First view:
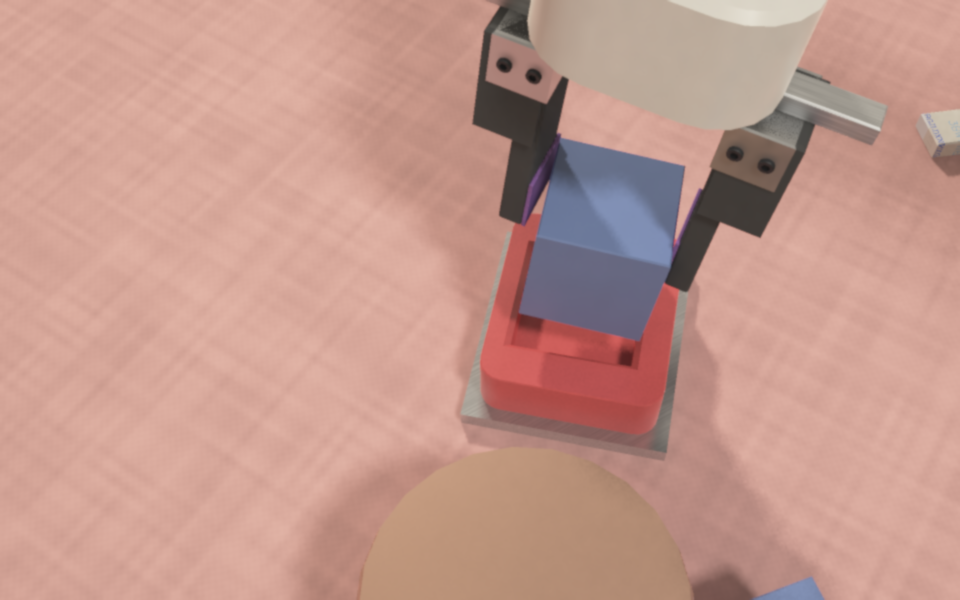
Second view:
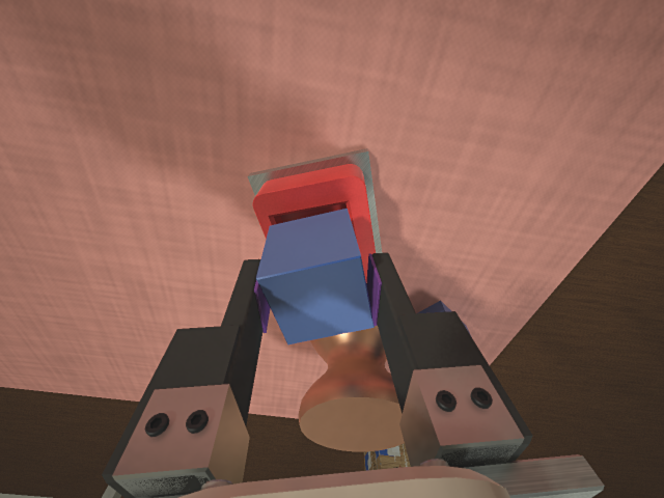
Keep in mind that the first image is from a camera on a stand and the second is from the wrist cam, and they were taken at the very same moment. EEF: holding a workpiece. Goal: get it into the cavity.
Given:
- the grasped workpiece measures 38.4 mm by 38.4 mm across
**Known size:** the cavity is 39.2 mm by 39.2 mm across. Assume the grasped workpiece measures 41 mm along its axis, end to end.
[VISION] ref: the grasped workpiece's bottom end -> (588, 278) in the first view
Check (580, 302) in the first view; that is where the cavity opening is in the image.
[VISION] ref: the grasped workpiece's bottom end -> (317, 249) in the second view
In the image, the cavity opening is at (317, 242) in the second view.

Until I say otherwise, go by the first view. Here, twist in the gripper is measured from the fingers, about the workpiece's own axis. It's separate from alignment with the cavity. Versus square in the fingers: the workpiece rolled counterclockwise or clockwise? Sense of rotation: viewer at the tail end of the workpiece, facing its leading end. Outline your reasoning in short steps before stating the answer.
Across its leading end, its midline runs from (531, 265) to (645, 292)
Square in the fingers, that would run from (534, 256) to (642, 301)
So it's rolled about 11° counterclockwise
Answer: Counterclockwise
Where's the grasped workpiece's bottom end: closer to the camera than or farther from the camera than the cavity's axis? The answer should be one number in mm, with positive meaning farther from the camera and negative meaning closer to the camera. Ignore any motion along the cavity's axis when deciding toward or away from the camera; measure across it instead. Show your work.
The first view: leading end at (588, 278), cavity at (580, 302)
The second view: leading end at (317, 249), cavity at (317, 242)
Let g be the gap along the axis, d the offset away from the first view's camera, and s the offset to the right in the first view
s ≈ 1.5 mm
In the first view it looks 7.8 mm out along the axis: 0.56 g + 0.83 d = 7.8
In the second view it looks 3.2 mm out along the axis: 0.55 g - 0.77 d - 0.33 s = 3.2
Solving: g = 10.2 mm, d = 2.5 mm
Answer: 2.5
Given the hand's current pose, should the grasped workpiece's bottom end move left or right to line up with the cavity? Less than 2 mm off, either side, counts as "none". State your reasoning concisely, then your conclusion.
Leading end at (588, 278), cavity at (580, 302)
Gap along the axis ≈ 10.3 mm
Pushed straight in, it lands at (586, 296)
Its miss has a component of 4.6 px right
Scale that way ≈ 3.06 px/mm
Offset = 4.6 / 3.06 = 1.5 mm
Answer: none
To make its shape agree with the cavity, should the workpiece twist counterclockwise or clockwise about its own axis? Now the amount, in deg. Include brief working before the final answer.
Across its leading end, its midline runs from (531, 265) to (645, 292)
Matched to the cavity, that would run from (531, 265) to (645, 291)
So it's rolled about 0°
Answer: 0°
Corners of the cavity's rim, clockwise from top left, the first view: (533, 245), (648, 264), (632, 363), (510, 341)
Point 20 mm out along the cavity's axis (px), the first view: (585, 266)
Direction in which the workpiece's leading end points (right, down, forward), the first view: [-0.09, 0.54, 0.84]
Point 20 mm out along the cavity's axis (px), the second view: (314, 264)
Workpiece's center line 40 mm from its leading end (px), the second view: (320, 303)
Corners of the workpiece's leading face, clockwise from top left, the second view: (271, 226), (346, 208), (358, 269), (293, 283)
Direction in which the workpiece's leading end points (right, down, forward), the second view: [-0.07, -0.54, 0.84]
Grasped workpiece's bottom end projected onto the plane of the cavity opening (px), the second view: (318, 238)
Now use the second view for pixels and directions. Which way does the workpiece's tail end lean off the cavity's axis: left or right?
Right
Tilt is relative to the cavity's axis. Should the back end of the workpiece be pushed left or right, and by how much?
Left, 6°
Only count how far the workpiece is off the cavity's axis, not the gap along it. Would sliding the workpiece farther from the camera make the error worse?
No
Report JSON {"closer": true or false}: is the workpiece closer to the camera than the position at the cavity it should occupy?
{"closer": true}
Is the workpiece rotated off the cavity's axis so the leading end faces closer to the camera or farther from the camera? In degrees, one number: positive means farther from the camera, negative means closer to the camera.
2
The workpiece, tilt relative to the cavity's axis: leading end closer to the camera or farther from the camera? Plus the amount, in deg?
Farther, 2°
